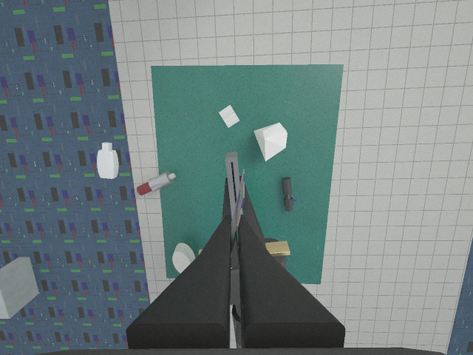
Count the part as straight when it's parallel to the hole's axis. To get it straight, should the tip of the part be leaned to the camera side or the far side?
Lean it 2.2° to the camera side.
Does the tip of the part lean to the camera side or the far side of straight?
It leans to the far side, by 2.2°.
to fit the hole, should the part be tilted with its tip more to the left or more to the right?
left
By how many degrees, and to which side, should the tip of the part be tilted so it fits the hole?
2.3° to the left
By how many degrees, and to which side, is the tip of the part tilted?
2.3° to the right
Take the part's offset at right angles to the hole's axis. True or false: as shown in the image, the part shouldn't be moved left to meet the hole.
False
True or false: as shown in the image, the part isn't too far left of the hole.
True
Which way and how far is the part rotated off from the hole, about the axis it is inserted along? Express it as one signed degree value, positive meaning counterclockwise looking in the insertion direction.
-17.6°
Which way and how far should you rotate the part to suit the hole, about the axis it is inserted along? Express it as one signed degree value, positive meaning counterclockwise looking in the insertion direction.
+17.6°
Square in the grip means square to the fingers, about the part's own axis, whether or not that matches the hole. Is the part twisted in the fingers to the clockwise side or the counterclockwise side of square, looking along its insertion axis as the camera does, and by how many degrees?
the clockwise side, 12.5 degrees
